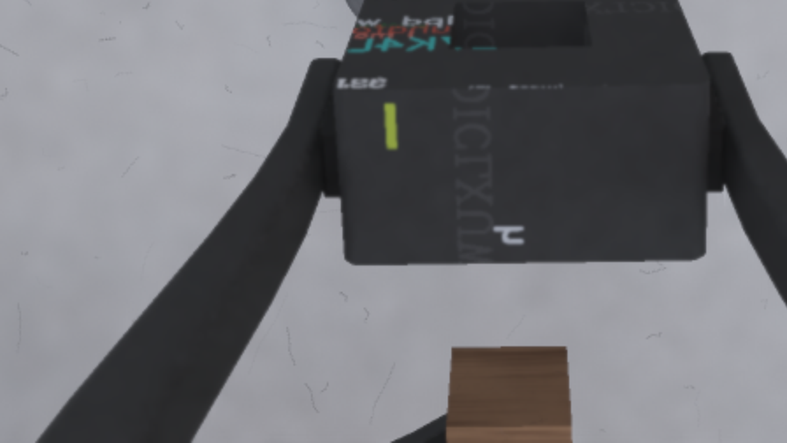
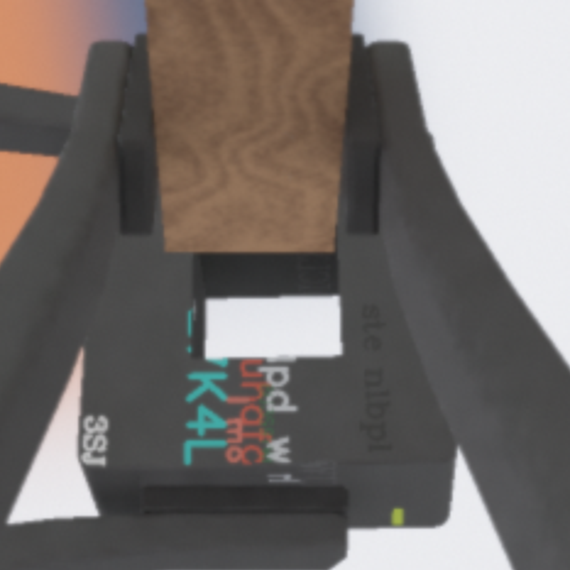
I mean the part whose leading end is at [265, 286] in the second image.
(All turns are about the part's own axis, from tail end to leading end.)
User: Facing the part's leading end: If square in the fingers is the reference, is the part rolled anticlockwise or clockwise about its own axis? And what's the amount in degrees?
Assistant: 0°
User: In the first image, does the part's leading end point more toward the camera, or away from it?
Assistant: Away
